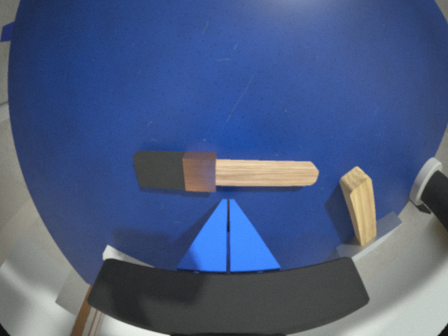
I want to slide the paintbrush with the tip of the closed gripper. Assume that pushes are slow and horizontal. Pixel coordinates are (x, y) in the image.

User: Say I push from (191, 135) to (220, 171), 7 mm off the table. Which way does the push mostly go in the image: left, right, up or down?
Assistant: down

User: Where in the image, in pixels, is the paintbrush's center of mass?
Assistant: (217, 172)

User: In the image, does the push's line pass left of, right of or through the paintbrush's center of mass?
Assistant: Through it

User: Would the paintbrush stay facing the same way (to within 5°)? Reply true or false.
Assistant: true
